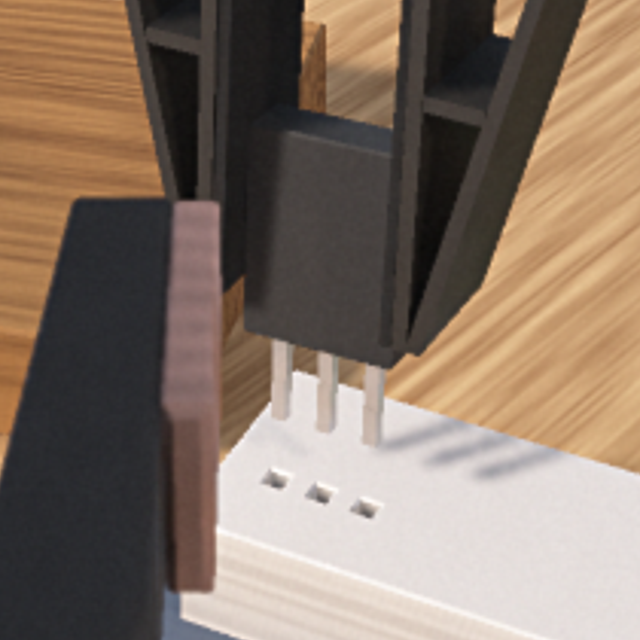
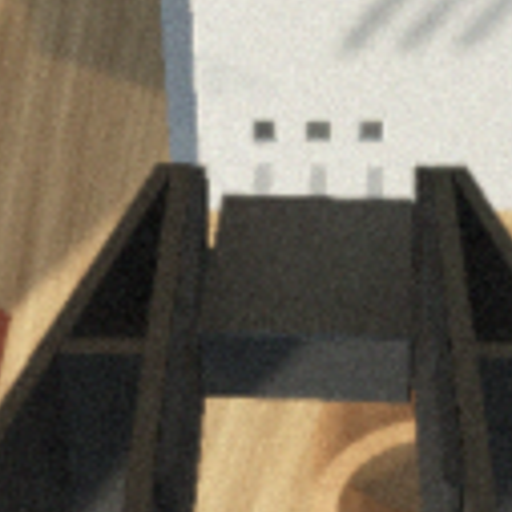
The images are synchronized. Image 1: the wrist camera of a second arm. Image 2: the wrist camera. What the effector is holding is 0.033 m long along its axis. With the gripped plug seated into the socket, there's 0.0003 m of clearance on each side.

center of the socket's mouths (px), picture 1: (321, 492)
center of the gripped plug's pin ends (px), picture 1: (325, 429)
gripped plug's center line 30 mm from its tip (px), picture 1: (337, 156)
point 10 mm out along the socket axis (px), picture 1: (321, 416)
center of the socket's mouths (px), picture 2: (318, 130)
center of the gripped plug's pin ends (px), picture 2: (319, 171)
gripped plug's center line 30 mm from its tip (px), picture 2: (306, 348)
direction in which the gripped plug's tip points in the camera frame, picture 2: [0.07, -0.49, 0.87]
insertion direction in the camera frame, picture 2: [0.04, -0.62, 0.79]
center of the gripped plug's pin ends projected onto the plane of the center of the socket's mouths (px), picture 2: (319, 124)
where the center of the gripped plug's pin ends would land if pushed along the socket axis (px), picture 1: (325, 488)

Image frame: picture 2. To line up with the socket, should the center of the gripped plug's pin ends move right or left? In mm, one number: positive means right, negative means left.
-0.1

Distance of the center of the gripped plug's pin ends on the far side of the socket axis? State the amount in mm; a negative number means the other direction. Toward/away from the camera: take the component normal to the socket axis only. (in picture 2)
-0.8

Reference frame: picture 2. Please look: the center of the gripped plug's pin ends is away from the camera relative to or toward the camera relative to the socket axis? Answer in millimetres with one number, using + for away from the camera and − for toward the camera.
-0.8

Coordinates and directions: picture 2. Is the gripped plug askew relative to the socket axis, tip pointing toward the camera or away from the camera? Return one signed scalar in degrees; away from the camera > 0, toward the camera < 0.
+9

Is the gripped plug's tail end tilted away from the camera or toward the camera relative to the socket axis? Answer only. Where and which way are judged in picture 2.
toward

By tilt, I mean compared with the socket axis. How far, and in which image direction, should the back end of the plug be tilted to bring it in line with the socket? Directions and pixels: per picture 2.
2° to the right

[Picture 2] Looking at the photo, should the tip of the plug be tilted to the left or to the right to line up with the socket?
To the left.

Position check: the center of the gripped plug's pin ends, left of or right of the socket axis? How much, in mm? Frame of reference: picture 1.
right, 0.4 mm
